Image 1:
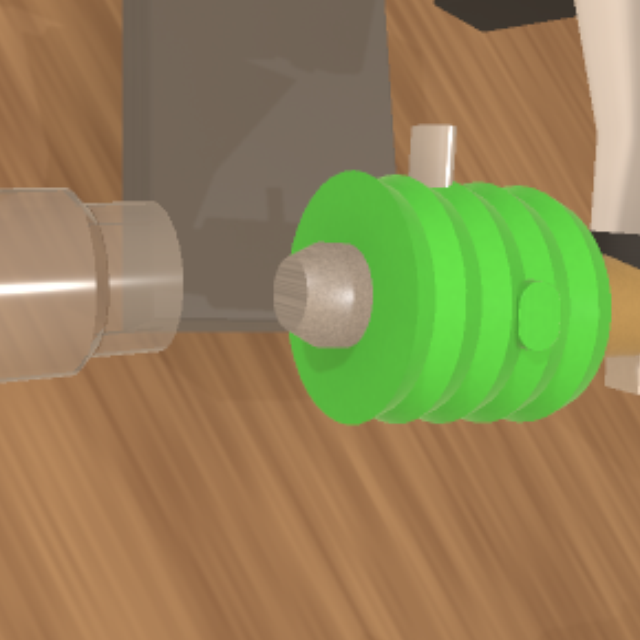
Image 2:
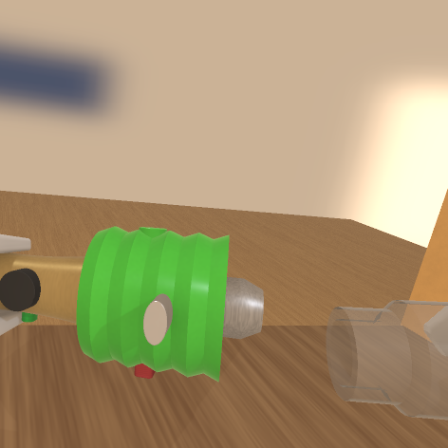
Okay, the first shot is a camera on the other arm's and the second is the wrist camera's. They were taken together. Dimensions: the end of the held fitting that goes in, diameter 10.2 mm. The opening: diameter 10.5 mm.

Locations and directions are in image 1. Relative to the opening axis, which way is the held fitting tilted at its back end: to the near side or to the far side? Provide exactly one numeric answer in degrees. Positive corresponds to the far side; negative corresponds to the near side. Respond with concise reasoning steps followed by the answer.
Tip at (289, 293)
30 mm back along its center line: (536, 302)
If it were straight, that would be at (526, 277)
The difference has a component of 8.2 px to the near side
At about 6.67 px/mm, that's 8.2 / 6.67 = 1.2 mm
Its back end leans asin(1.2 / 30) = 2° that way, so its tip points to the far side
Final answer: -2

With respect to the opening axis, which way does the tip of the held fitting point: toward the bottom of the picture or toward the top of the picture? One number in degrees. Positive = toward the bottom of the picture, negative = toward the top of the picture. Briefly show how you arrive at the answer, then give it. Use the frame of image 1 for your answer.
Tip at (289, 293)
30 mm back along its center line: (536, 302)
If it were straight, that would be at (526, 277)
The difference has a component of 25.8 px toward the bottom of the picture
At about 9.32 px/mm, that's 25.8 / 9.32 = 2.8 mm
Its back end leans asin(2.8 / 30) = 5° that way, so its tip points toward the top of the picture
Final answer: -5

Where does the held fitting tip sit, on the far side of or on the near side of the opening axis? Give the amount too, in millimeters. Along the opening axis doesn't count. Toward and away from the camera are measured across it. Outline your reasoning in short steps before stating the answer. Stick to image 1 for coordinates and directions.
Image 1: tip at (289, 293), opening at (152, 276)
Image 2: tip at (261, 310), opening at (340, 352)
Let g be the gap along the axis, d the offset away from image 1's camera, and s the offset downward in image 1
s ≈ 2.4 mm
In image 1 it looks 13.2 mm out along the axis: 0.92 g - 0.38 d + 0.01 s = 13.2
In image 2 it looks -6.0 mm across the axis (down is positive): 0.92 d - 0.4 s = -6.0
Solving: g = 12.1 mm, d = -5.5 mm
Final answer: 5.5 mm to the near side
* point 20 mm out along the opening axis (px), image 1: (327, 266)
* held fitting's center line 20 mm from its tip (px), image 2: (145, 297)
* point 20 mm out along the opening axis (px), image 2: (213, 344)
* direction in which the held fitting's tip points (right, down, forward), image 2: [0.97, 0.07, -0.25]
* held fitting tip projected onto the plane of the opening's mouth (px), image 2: (337, 314)
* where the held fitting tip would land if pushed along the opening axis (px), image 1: (176, 300)

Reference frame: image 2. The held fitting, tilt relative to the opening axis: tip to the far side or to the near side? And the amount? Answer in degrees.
4° to the near side

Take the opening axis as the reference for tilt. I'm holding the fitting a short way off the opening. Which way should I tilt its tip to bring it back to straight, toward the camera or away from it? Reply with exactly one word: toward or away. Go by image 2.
away
